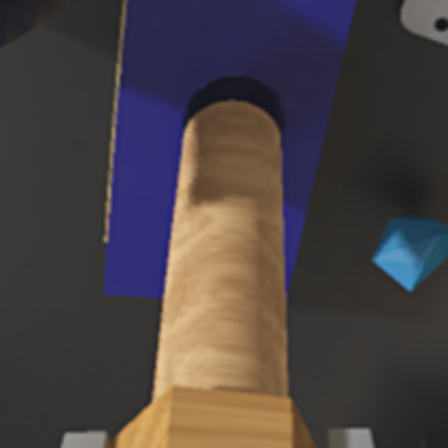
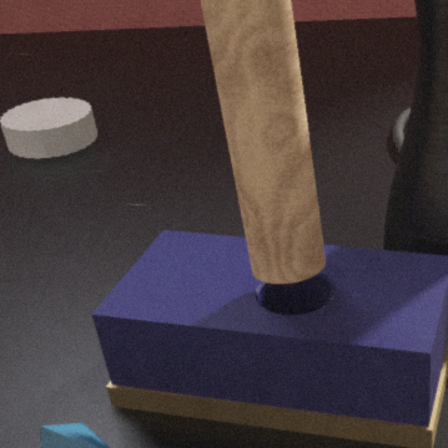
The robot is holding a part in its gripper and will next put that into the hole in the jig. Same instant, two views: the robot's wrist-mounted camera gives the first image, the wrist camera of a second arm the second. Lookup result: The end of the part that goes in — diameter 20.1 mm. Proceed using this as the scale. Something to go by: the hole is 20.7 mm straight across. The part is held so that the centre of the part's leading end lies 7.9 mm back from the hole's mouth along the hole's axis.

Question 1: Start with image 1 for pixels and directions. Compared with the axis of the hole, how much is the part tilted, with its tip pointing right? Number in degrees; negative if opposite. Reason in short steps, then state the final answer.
Tip at [232, 142]
50 mm back along its center line: [225, 299]
If it were straight, that would be at [247, 283]
The difference has a component of 24.0 px left
At about 6.04 px/mm, that's 24.0 / 6.04 = 4.0 mm
Its tail end leans asin(4.0 / 50) = 5° that way, so its tip points right
Final answer: 5
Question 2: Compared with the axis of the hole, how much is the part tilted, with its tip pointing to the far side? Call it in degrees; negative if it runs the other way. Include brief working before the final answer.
If it were straight, the part would be seen about 28° from end-on
It's seen about 32° from end-on
Its tail end leans 32 - 28 = 4° to the far side, so its tip points to the near side
Final answer: -4
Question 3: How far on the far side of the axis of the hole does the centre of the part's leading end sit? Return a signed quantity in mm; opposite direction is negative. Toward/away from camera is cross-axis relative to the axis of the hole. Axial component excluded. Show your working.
Image 1: tip at [232, 142], hole at [234, 120]
Image 2: tip at [289, 265], hole at [295, 291]
Let g be the gap along the axis, d the offset away from image 1's camera, and s the offset to the right in image 1
s ≈ -0.9 mm
In image 1 it looks 4.6 mm out along the axis: 0.45 g + 0.89 d = 4.6
In image 2 it looks 7.1 mm out along the axis: 0.83 g + 0.06 d - 0.56 s = 7.1
Solving: g = 7.9 mm, d = 1.2 mm
Final answer: 1.2
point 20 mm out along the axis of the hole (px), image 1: [239, 164]
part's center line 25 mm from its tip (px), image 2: [275, 179]
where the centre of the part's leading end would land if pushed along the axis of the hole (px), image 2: [291, 289]
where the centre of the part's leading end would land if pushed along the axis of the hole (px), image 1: [230, 125]
